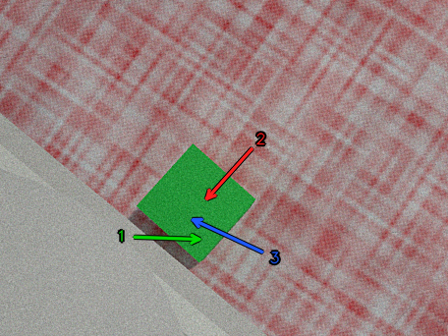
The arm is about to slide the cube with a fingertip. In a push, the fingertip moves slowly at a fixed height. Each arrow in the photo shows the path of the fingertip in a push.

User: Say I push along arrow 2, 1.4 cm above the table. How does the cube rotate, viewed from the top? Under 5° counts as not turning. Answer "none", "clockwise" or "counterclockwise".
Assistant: none
